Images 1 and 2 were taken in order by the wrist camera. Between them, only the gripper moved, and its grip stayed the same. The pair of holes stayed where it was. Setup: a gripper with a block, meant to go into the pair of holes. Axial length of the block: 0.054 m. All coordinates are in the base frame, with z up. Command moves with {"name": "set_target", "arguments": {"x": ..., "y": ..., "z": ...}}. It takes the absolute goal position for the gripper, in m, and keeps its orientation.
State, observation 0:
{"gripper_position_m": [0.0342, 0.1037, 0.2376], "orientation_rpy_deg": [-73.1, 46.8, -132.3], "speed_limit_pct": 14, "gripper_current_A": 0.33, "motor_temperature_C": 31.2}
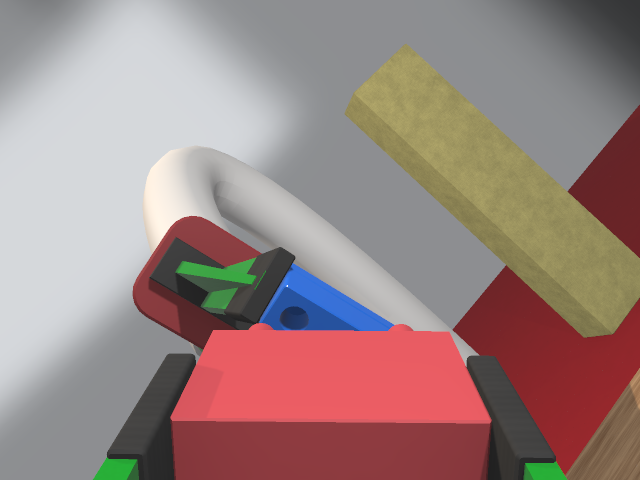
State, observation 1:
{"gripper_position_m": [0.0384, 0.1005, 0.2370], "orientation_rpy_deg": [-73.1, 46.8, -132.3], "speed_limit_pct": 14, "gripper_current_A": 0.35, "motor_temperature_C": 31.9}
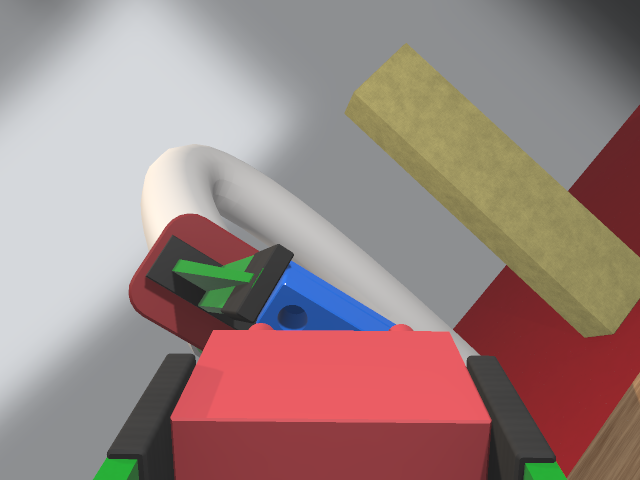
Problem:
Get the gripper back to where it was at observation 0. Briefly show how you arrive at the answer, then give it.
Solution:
Now at [0.0384, 0.1005, 0.2370]
Move by [-0.0042, 0.0032, 0.0006]
x: 0.0384 - 0.0042 = 0.0342
y: 0.1005 + 0.0032 = 0.1037
z: 0.2370 + 0.0006 = 0.2376
Final answer: {"name": "set_target", "arguments": {"x": 0.0342, "y": 0.1037, "z": 0.2376}}
